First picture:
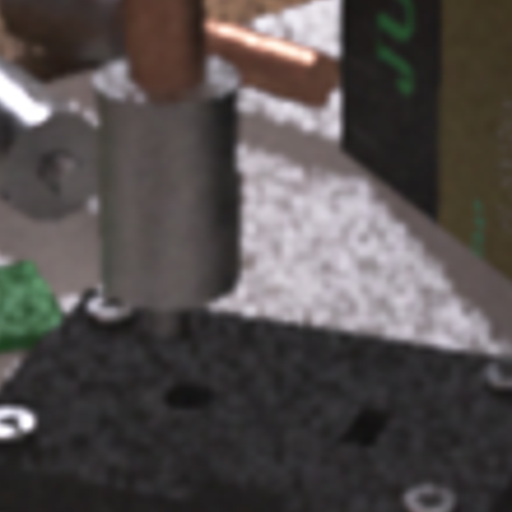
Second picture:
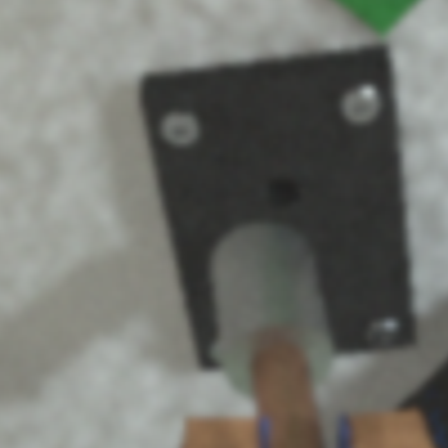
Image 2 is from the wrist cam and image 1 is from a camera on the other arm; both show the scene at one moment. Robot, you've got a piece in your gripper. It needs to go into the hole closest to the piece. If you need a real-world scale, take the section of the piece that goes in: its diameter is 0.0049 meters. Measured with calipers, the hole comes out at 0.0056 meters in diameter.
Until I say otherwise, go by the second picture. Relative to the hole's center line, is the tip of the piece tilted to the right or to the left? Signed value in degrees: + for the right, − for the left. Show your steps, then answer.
Tip at [258, 238]
30 mm back along its center line: [282, 383]
If it were straight, that would be at [264, 385]
The difference has a component of 17.8 px to the right
At about 7.99 px/mm, that's 17.8 / 7.99 = 2.2 mm
Its tail end leans asin(2.2 / 30) = 4° that way, so its tip points to the left
Final answer: -4
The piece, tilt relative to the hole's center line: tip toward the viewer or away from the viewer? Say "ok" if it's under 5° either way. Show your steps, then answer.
If it were straight, the piece would be seen about 39° from end-on
It's seen about 39° from end-on
Its tail end leans 39 - 39 = 0°
Final answer: ok
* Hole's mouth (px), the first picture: [189, 396]
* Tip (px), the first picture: [171, 329]
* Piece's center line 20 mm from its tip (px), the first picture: [168, 142]
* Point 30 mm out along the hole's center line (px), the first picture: [175, 132]
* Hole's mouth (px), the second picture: [283, 192]
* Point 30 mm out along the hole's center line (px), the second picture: [293, 325]
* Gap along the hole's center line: 10.3 mm
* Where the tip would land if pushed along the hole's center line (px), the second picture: [256, 197]
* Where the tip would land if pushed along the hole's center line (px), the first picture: [176, 415]
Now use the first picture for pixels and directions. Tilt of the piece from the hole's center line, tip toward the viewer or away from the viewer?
Toward
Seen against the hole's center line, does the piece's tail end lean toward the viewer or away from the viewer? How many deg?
Away, 4°
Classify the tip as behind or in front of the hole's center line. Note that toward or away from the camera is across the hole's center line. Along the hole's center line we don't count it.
In front
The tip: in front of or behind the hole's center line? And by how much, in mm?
In front, 3.9 mm
